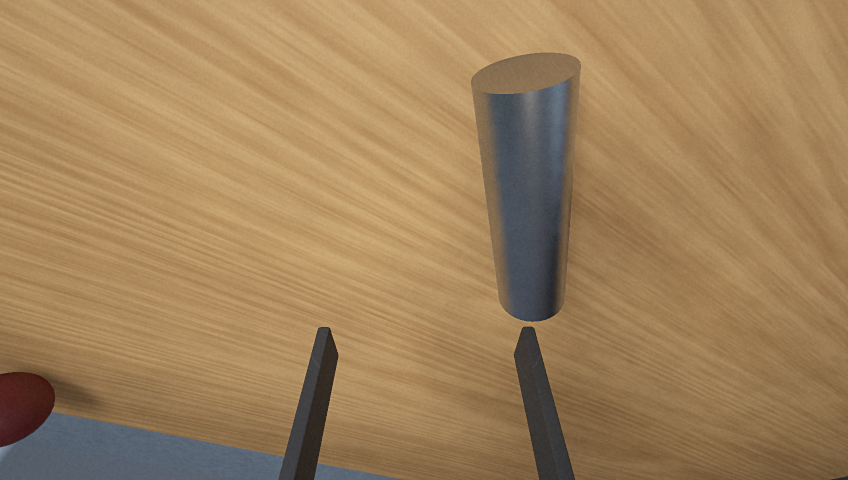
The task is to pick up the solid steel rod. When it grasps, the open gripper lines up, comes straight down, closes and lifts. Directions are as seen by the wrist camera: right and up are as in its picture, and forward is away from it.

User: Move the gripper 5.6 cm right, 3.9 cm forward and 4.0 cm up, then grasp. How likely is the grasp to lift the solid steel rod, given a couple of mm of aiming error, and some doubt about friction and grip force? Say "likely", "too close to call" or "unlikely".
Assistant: unlikely
